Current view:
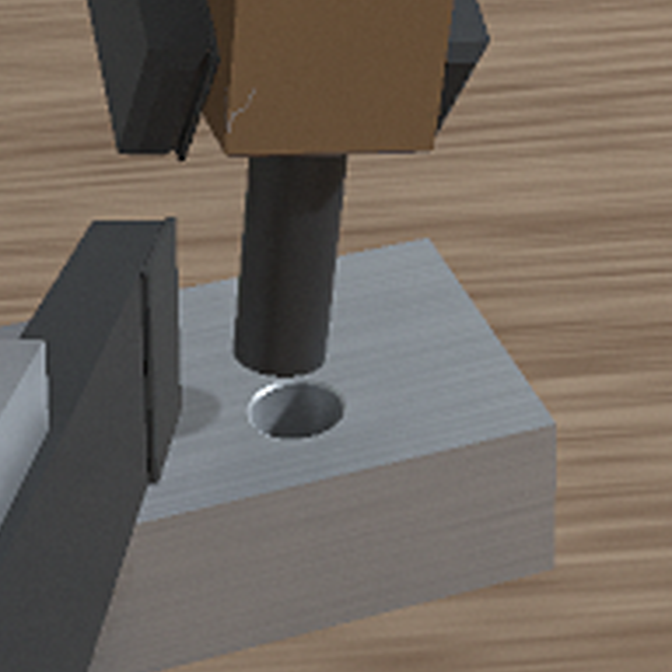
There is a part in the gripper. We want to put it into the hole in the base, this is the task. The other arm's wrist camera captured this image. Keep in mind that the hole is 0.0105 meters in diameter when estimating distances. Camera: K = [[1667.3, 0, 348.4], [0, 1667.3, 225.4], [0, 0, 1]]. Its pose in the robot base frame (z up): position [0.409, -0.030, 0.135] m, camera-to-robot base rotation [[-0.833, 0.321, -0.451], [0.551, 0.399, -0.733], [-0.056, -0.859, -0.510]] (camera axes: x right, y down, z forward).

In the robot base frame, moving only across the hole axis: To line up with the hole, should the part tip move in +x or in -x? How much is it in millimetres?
2.0 mm -x

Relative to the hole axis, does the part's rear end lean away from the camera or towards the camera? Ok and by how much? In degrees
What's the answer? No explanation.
5 deg away

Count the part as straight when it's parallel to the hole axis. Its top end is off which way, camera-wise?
Away from the camera.

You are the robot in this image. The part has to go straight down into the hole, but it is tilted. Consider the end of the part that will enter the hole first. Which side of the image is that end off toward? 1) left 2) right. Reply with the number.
1

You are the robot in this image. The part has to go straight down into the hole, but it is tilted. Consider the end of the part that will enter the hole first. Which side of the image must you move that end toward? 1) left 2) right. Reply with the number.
2

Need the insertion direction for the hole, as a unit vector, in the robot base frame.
[0.00, 0.00, -1.00]

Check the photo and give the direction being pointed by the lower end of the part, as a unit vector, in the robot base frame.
[0.18, -0.01, -0.98]

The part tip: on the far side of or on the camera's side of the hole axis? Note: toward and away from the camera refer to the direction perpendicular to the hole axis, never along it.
Camera's side

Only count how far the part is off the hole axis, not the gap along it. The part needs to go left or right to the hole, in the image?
Right

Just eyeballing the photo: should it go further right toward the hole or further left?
It should go further right.

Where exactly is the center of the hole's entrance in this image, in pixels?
(296, 408)

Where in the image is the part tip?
(279, 353)

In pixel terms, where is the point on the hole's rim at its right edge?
(342, 403)

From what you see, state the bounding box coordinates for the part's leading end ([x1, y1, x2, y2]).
[232, 330, 325, 377]

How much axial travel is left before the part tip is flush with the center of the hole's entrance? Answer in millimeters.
9.0 mm

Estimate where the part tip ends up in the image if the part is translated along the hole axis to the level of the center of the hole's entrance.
(285, 418)
